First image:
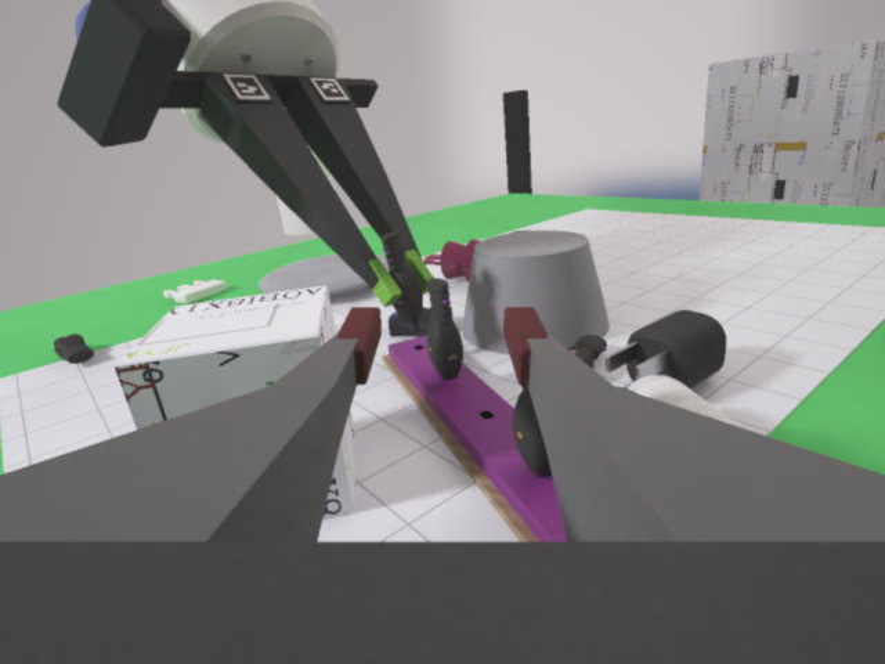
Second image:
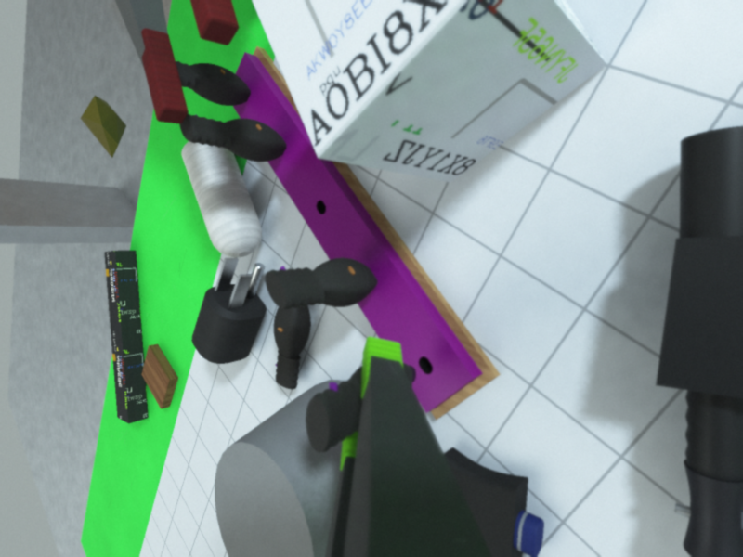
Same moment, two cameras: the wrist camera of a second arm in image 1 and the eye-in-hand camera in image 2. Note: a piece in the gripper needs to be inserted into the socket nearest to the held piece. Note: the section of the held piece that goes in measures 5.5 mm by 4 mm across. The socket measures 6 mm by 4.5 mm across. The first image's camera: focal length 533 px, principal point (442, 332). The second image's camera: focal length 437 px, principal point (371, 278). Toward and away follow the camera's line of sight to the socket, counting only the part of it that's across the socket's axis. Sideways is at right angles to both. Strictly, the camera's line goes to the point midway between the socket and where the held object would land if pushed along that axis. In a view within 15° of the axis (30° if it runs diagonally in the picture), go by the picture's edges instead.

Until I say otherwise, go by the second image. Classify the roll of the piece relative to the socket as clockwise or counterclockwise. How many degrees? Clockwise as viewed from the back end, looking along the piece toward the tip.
Clockwise, 40.2°
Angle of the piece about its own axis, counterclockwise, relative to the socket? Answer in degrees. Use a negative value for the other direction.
-40.2
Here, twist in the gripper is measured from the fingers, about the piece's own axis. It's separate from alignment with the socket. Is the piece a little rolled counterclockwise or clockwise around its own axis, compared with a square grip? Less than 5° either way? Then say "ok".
Counterclockwise
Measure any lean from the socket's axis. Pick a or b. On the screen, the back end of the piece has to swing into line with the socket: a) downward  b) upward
b
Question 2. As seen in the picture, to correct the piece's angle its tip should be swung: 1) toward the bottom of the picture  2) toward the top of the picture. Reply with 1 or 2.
1
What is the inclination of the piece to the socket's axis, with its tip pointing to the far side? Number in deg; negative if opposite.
+8.0
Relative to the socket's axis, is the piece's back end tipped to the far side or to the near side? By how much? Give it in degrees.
Near side, 8.0°
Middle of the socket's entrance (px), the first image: (419, 347)
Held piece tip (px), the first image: (416, 330)
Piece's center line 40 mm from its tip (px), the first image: (392, 246)
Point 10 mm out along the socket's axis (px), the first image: (416, 327)
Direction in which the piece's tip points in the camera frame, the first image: [0.25, 0.92, 0.31]
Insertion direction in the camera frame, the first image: [0.10, 0.93, 0.37]
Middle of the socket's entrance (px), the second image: (425, 365)
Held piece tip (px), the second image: (411, 373)
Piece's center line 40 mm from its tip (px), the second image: (331, 417)
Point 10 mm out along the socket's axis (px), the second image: (407, 372)
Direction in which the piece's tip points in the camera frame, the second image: [0.53, -0.07, 0.84]
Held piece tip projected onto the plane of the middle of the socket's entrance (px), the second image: (426, 367)
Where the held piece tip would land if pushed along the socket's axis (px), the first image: (418, 346)
